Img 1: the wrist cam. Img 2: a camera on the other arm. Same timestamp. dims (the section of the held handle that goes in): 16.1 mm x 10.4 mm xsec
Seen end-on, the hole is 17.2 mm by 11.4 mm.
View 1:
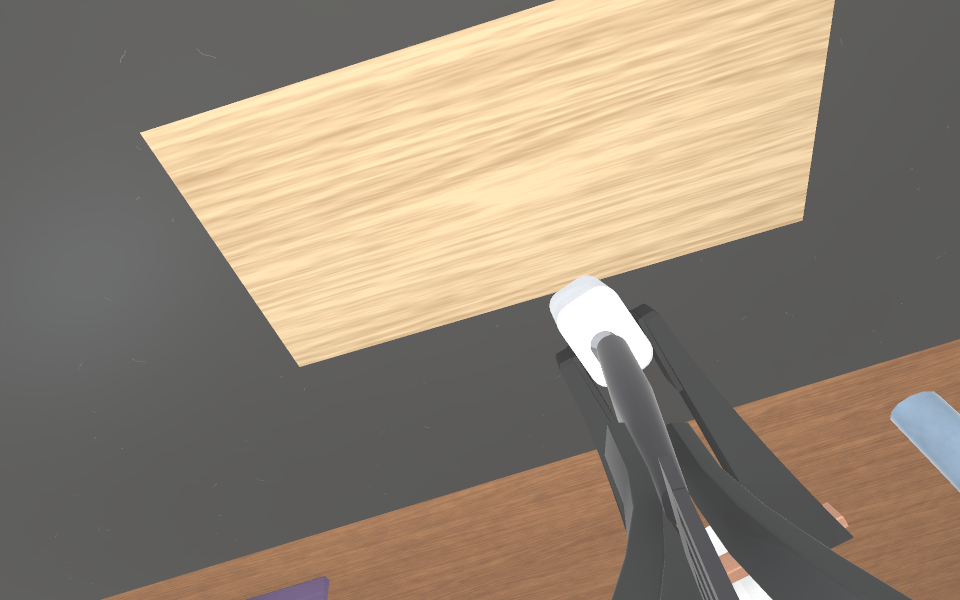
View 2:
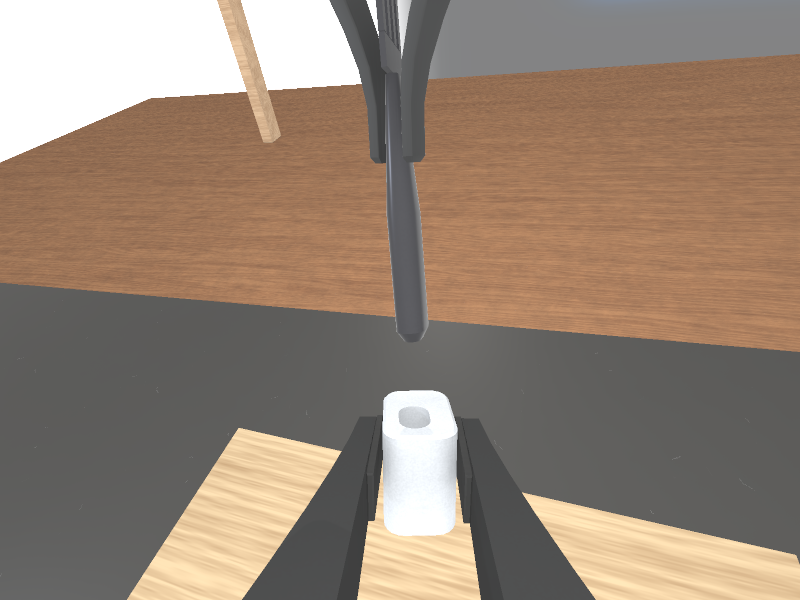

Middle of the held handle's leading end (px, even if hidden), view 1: (613, 354)
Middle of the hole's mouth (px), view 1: (609, 350)
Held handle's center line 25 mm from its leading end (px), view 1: (623, 378)
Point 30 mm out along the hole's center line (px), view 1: (626, 373)
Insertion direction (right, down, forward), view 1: [0.05, -0.16, 0.99]
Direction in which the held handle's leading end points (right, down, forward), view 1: [0.13, -0.18, 0.98]
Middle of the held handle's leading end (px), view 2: (413, 338)
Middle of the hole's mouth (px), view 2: (414, 416)
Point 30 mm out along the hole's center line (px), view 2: (414, 338)
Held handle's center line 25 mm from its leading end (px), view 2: (408, 272)
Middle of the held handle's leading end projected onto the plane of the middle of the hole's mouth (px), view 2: (413, 407)
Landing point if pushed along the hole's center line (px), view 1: (599, 335)
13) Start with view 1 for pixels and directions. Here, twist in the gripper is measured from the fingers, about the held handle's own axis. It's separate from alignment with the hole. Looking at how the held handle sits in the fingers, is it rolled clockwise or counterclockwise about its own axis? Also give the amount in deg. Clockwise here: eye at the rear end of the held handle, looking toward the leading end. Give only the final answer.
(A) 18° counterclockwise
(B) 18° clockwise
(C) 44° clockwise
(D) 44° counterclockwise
A
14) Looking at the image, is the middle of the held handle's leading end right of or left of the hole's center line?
Left
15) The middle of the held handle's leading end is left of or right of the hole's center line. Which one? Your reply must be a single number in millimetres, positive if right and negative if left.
-4.1
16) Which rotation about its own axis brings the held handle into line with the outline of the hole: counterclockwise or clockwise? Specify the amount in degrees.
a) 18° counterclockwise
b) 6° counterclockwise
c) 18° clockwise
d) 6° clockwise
a
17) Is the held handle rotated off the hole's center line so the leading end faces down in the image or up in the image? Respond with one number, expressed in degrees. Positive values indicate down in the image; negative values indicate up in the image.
-1
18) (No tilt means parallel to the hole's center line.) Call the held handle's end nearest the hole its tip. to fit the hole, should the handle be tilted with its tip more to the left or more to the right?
left
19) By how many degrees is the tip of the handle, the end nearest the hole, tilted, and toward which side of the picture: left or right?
4° to the right
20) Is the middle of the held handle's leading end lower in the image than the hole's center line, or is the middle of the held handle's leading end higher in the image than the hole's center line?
Higher
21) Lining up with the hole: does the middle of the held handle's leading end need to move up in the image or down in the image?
Down
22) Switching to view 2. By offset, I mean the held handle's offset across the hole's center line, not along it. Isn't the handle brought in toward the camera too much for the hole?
No
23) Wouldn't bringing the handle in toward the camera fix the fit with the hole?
Yes
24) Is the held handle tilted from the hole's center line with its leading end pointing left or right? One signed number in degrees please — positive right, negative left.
4
